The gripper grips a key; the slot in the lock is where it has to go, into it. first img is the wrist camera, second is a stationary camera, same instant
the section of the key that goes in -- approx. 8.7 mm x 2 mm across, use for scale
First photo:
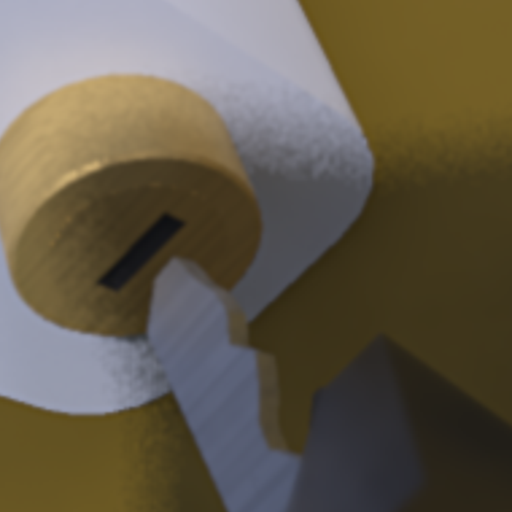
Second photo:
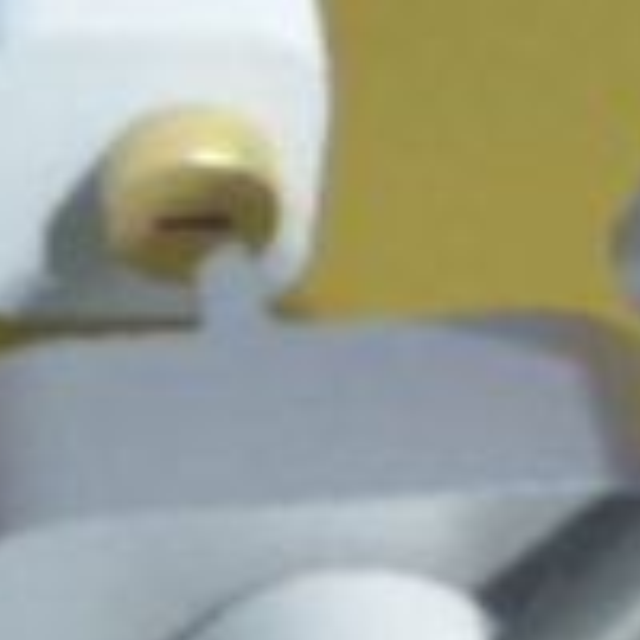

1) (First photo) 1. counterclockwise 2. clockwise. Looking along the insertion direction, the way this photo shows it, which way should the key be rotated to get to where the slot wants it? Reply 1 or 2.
2
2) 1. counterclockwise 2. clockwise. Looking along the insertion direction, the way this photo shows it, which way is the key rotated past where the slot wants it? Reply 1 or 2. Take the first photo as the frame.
1
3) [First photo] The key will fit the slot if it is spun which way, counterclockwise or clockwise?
clockwise
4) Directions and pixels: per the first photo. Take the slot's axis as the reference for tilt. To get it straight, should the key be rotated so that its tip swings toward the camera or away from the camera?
Away from the camera
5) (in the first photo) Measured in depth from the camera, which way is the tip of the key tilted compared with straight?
Toward the camera
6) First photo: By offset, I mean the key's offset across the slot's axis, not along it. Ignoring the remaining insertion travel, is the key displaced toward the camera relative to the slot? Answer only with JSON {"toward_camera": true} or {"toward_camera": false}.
{"toward_camera": true}
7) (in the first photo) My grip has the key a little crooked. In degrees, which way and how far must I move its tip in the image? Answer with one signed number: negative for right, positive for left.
-5°
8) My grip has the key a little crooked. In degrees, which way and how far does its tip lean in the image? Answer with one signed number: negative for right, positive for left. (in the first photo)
5°
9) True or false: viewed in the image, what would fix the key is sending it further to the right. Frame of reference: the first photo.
False
